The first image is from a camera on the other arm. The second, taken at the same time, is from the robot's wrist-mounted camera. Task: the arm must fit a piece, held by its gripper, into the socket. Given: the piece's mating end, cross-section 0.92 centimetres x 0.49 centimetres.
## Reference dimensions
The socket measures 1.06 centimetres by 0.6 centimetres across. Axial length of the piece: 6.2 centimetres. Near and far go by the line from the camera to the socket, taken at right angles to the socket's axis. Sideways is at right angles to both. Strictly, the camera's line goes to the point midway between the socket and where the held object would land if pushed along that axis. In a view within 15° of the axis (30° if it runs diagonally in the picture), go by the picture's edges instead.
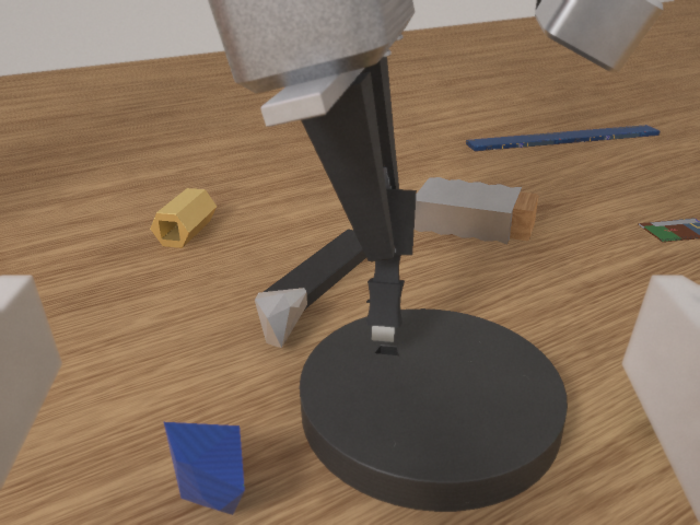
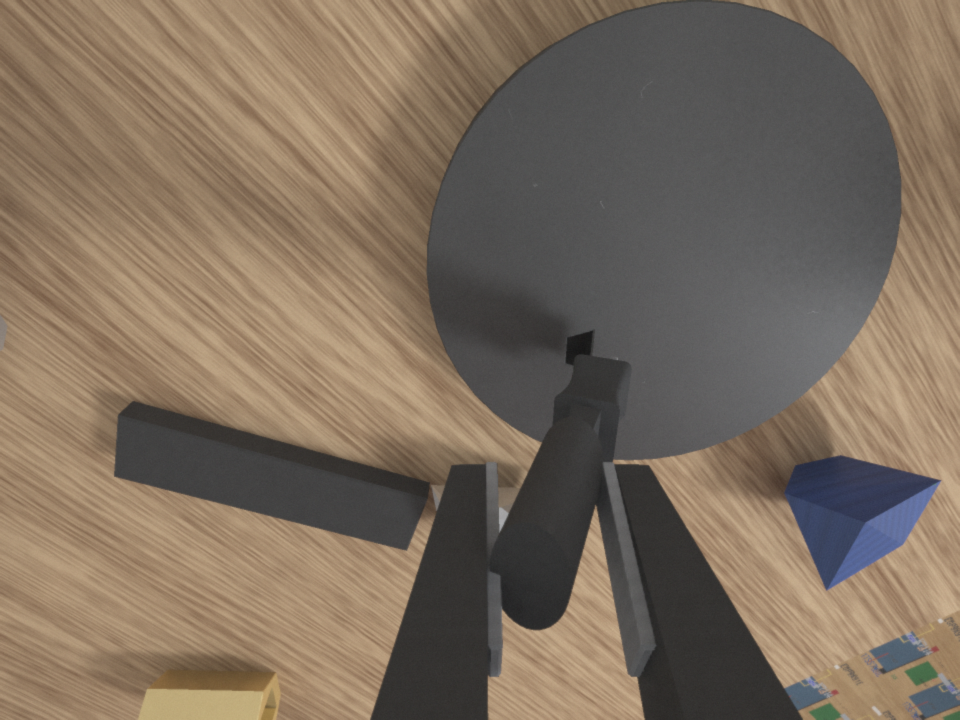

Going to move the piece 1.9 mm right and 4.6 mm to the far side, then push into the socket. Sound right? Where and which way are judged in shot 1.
No. Tilt the piece's rear end 2° left and 21° to the near side, pivoting on its tip. Then make that move, and slide it straight in.
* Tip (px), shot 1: (383, 339)
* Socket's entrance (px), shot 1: (387, 349)
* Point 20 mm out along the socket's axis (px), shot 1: (388, 310)
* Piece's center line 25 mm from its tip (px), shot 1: (386, 280)
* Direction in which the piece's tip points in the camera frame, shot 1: [-0.04, 0.99, 0.14]
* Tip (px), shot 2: (605, 372)
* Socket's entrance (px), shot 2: (578, 351)
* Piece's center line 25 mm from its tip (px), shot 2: (583, 430)
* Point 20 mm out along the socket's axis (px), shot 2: (594, 393)
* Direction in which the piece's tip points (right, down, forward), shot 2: [0.35, -0.43, 0.83]
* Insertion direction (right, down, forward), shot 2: [0.00, -0.45, 0.89]
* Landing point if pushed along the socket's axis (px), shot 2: (598, 355)
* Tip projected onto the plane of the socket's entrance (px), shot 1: (383, 356)

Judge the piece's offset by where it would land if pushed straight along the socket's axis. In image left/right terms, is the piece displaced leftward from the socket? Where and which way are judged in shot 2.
No

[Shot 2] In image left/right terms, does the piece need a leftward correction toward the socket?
Yes
